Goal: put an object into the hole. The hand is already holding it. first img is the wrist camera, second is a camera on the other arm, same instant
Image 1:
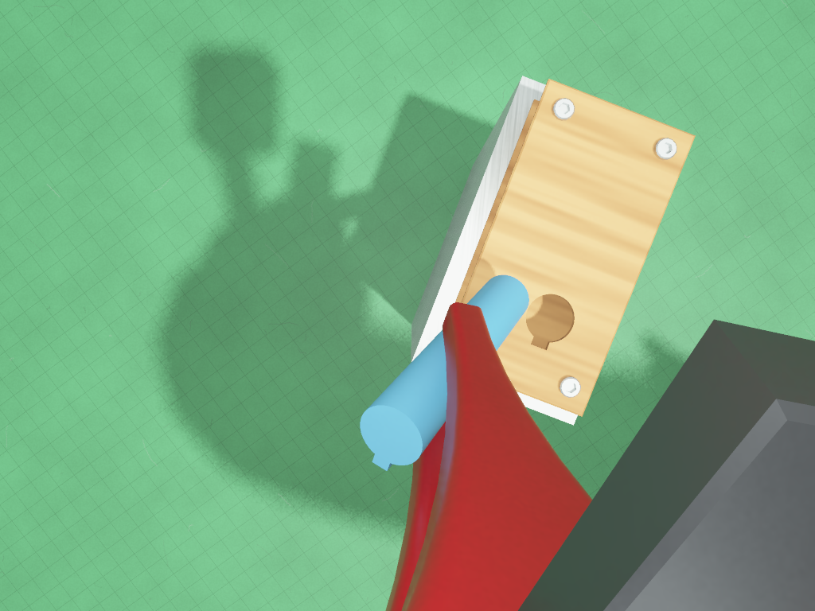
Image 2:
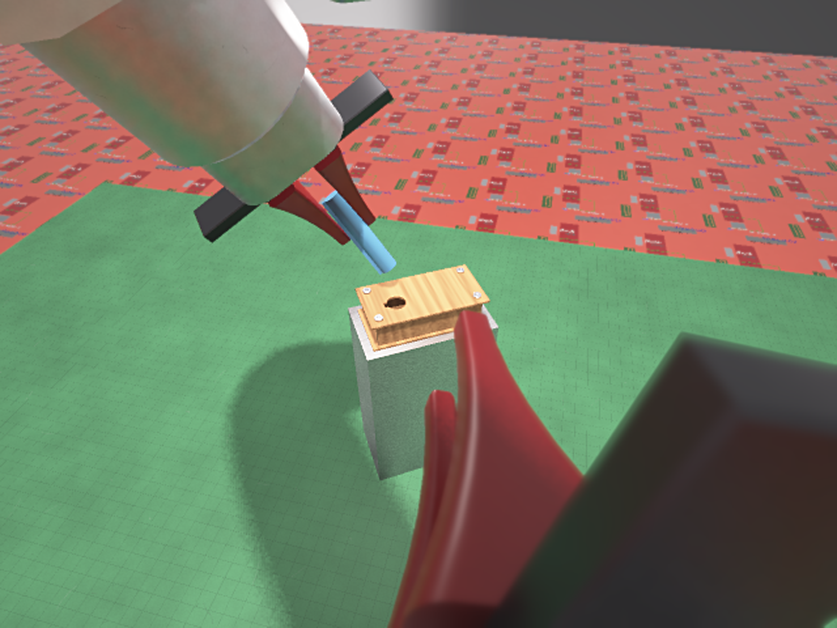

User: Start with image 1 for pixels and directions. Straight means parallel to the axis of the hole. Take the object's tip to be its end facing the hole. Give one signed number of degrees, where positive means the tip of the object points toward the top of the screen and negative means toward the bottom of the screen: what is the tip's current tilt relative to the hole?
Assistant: 21
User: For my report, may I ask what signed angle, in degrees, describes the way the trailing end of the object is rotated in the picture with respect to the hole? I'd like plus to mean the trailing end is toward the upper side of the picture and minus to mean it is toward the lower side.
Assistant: -21°
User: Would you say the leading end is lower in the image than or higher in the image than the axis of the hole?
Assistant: Higher
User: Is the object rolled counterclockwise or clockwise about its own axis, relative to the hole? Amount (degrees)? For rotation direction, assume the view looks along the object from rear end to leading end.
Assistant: 2 degrees clockwise
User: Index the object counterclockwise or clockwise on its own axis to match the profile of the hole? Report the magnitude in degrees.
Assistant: 2 degrees counterclockwise
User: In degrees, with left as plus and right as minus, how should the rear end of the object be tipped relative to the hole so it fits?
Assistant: -26°
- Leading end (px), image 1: (505, 297)
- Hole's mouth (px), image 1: (550, 318)
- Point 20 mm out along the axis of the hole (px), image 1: (573, 325)
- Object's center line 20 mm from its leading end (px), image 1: (469, 340)
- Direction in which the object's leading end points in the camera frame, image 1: [0.45, -0.39, 0.80]
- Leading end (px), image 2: (389, 267)
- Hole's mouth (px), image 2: (396, 302)
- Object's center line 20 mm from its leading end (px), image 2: (367, 239)
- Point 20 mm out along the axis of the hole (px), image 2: (395, 274)
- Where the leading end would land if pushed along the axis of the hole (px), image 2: (390, 288)
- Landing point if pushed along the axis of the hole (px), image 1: (495, 295)
